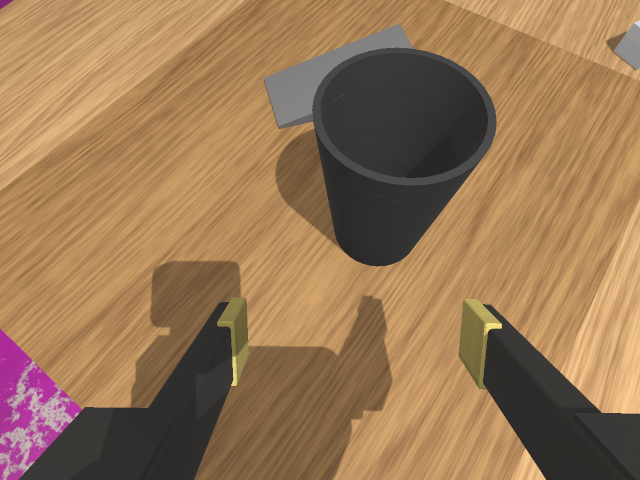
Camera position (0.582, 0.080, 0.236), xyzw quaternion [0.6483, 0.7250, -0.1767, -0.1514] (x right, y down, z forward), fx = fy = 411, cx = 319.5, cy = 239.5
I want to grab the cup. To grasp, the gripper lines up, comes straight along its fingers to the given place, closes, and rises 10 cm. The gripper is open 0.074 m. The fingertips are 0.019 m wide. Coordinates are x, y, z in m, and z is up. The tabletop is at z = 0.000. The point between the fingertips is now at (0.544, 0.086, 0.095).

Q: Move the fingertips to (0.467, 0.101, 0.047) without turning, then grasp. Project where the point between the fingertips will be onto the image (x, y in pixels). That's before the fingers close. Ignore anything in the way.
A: (388, 213)

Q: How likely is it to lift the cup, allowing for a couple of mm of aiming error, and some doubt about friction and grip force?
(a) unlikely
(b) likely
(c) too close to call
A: b

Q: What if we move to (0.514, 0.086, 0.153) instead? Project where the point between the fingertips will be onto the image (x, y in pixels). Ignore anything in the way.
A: (377, 150)
